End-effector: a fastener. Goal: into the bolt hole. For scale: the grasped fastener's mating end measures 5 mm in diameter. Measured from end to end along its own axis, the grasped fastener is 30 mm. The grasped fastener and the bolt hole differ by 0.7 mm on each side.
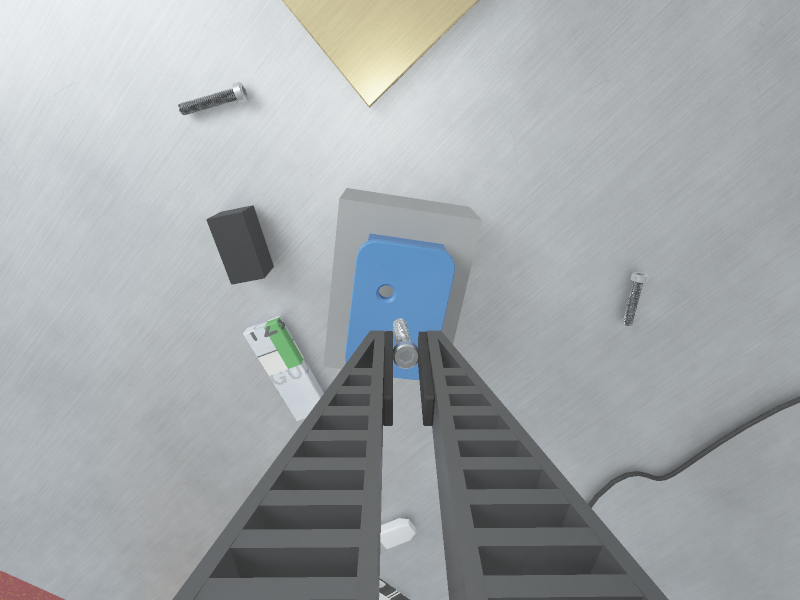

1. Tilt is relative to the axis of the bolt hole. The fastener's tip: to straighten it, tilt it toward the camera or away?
Toward, by 8.3°.

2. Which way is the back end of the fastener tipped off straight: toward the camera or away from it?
The back end is tipped toward the camera.

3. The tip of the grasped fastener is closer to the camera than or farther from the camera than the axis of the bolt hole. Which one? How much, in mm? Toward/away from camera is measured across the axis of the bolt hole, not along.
2.2 mm farther

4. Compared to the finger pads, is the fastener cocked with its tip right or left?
Left

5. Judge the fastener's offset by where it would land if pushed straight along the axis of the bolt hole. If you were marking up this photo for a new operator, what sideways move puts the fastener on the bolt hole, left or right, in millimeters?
Left, 5.0 mm

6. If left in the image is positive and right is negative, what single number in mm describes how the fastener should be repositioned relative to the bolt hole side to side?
+5.0 mm

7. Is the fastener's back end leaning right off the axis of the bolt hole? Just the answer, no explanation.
Yes

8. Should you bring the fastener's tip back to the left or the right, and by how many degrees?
The right, 2.8°

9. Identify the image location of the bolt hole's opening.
(386, 293)

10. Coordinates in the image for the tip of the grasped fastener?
(399, 324)

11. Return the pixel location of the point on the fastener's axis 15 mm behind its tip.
(402, 339)

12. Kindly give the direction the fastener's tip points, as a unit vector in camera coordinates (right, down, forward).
[-0.07, -0.26, 0.96]

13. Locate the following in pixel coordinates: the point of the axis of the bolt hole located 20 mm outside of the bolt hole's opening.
(385, 314)

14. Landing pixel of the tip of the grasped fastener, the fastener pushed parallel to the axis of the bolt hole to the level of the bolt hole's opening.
(398, 298)
